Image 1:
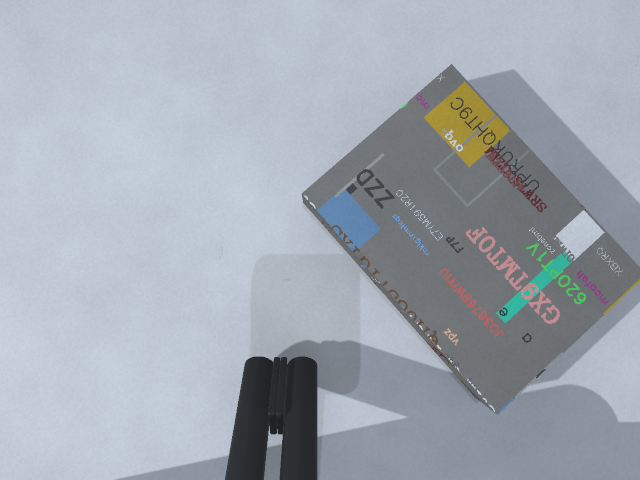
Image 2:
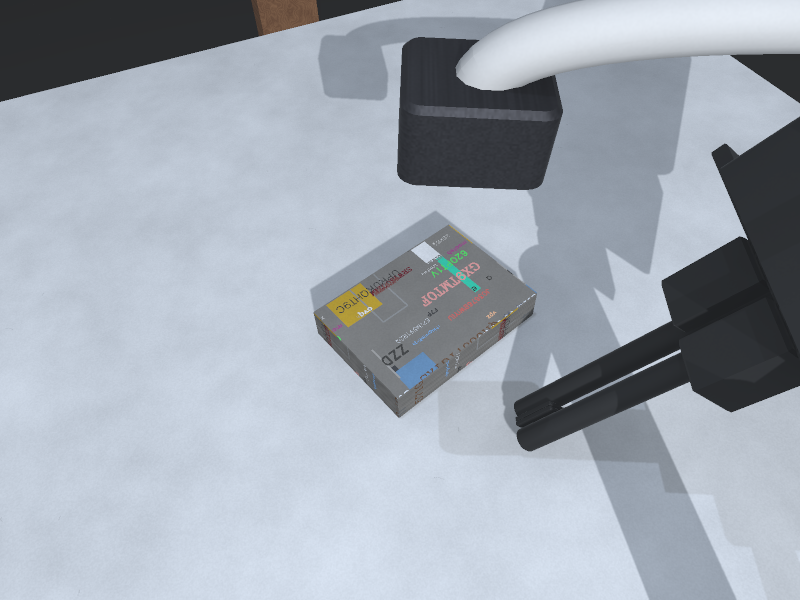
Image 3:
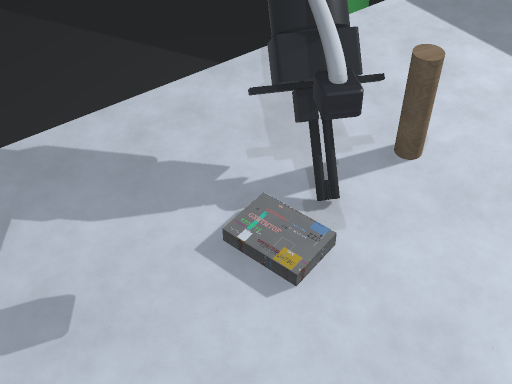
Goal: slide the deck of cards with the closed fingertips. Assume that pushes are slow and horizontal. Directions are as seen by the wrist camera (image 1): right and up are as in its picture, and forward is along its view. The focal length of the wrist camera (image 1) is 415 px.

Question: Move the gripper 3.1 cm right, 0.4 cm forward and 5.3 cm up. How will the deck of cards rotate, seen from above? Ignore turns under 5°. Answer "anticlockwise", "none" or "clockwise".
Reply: clockwise

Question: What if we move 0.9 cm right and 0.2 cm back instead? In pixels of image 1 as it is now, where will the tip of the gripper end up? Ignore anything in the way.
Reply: (311, 370)

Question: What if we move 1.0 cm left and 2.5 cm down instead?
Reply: (249, 450)

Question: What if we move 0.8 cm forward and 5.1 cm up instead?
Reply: (283, 203)
